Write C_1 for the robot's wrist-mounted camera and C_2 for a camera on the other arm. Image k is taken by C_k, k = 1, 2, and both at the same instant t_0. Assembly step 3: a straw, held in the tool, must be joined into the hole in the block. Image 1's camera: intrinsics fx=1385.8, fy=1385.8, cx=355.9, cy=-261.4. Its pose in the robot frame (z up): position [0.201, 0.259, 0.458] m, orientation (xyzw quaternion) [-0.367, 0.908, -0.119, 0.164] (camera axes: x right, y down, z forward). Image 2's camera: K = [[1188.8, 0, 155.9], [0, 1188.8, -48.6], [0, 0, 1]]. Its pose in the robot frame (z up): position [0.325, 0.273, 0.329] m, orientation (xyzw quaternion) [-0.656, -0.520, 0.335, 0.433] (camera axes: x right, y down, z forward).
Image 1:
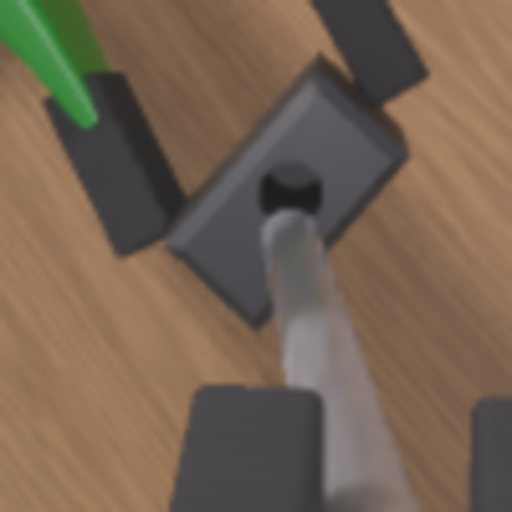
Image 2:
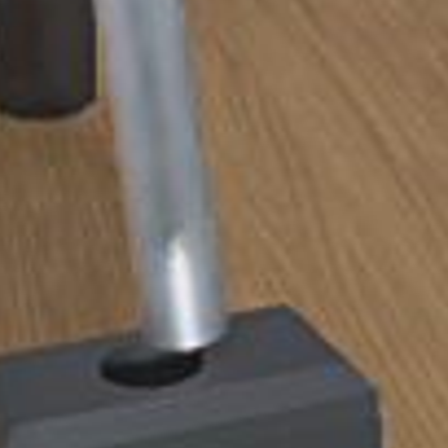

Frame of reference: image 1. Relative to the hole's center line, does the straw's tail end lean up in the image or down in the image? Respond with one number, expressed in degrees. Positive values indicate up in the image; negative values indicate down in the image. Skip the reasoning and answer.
0

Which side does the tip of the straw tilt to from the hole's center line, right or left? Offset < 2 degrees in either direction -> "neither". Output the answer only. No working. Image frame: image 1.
Left

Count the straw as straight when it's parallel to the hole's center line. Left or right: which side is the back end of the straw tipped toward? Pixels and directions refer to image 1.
Right

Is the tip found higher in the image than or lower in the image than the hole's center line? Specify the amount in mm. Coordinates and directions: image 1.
6.1 mm lower
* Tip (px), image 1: (289, 238)
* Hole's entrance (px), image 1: (290, 194)
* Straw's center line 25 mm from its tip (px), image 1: (303, 286)
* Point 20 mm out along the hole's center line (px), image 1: (286, 225)
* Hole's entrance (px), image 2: (151, 364)
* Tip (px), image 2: (185, 332)
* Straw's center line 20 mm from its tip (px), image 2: (155, 125)
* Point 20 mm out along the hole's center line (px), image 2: (136, 148)
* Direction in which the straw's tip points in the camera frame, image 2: [0.14, 0.99, 0.04]
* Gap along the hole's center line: 0.6 mm
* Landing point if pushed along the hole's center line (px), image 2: (186, 338)
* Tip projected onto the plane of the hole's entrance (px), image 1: (290, 237)
